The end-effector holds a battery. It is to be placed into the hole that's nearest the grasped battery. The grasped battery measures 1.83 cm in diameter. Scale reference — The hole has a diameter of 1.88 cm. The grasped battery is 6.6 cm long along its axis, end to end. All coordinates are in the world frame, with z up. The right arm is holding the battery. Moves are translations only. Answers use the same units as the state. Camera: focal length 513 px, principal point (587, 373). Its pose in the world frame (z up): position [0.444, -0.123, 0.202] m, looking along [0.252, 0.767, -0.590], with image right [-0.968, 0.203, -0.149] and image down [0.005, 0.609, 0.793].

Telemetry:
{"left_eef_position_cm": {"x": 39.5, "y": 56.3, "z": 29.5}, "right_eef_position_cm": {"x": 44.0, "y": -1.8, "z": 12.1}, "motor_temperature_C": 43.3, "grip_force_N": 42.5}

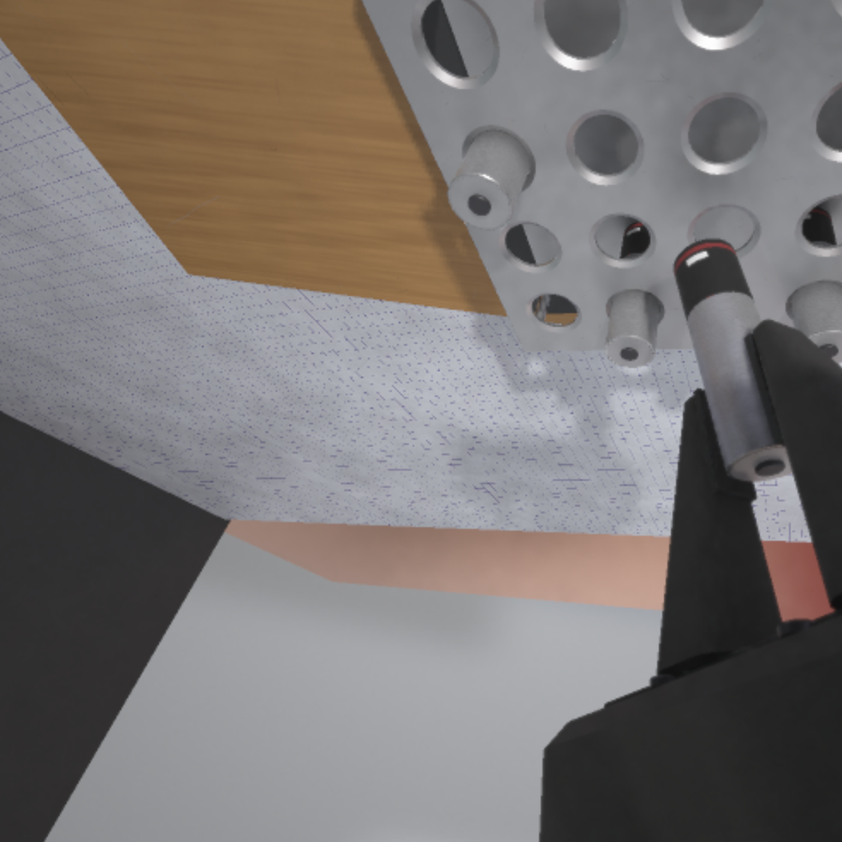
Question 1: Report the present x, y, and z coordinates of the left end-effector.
{"x": 39.5, "y": 56.3, "z": 29.5}
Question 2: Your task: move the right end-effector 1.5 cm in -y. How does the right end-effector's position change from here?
{"x": 0.0, "y": -1.5, "z": 0.0}
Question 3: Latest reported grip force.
42.5 N
